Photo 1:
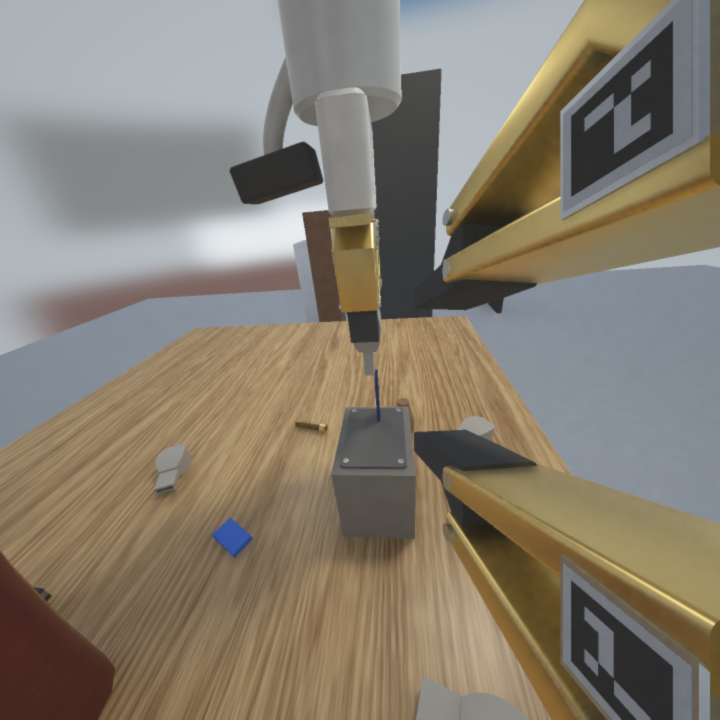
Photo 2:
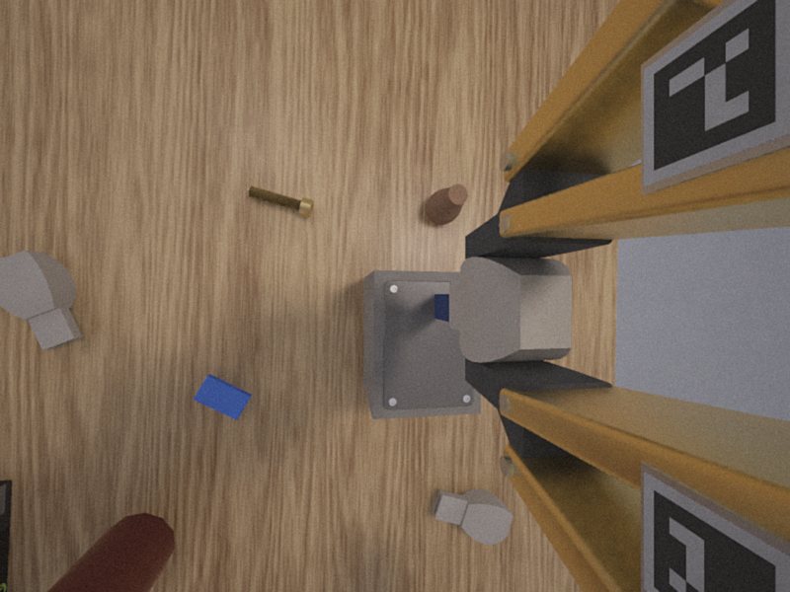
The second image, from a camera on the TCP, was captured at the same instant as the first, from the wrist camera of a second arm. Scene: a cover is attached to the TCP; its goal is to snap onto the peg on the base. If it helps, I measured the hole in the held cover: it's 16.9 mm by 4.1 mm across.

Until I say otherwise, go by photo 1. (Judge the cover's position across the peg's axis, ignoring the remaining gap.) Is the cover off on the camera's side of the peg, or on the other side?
the other side
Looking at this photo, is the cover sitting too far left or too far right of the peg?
It's sitting too far left.
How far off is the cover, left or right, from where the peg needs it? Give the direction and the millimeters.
5.7 mm left
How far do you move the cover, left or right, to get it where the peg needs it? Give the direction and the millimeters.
5.7 mm right
